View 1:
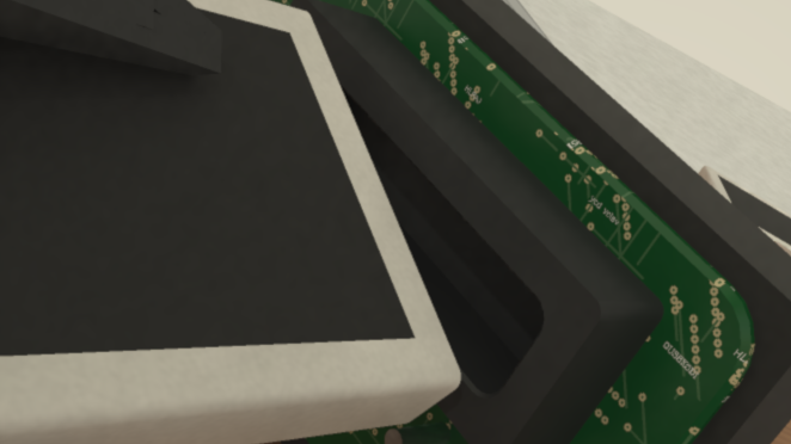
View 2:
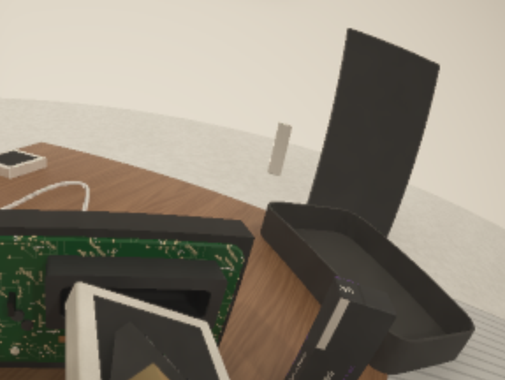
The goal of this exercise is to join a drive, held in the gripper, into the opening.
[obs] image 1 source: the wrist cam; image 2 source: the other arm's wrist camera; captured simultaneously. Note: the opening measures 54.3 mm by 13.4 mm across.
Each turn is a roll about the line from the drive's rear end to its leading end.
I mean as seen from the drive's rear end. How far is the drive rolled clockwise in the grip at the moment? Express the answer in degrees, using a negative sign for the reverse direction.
-31
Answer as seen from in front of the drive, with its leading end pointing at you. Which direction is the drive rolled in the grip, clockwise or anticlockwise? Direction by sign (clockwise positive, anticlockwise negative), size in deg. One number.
31
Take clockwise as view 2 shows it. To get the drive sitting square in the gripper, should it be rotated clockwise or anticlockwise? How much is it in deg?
clockwise, 31°
